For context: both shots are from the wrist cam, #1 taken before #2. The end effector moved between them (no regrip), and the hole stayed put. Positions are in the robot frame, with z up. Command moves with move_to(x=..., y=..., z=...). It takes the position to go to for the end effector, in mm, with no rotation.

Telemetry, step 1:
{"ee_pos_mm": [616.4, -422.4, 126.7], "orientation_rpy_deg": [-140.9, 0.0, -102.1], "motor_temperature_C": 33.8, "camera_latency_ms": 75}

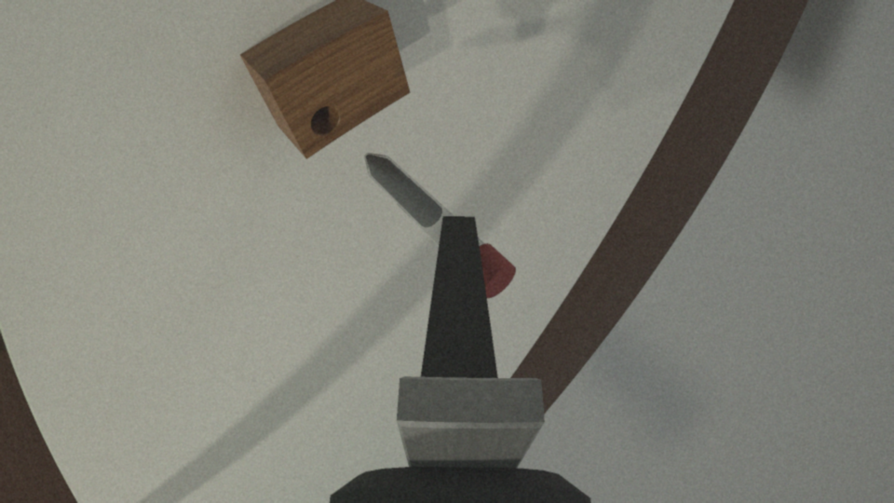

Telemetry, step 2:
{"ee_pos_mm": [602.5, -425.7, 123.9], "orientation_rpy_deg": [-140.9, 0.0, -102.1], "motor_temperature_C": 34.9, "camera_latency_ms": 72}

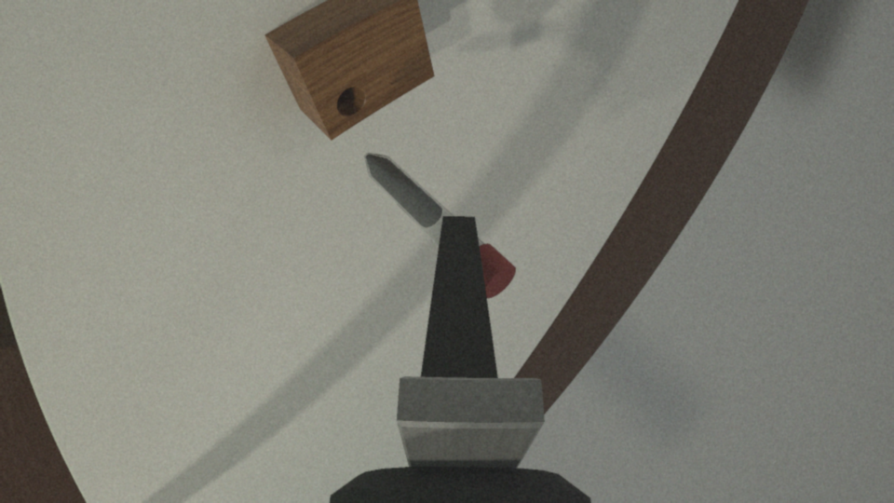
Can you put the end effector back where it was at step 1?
move_to(x=616.4, y=-422.4, z=126.7)
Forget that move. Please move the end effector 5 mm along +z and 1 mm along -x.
move_to(x=601.5, y=-425.7, z=128.9)
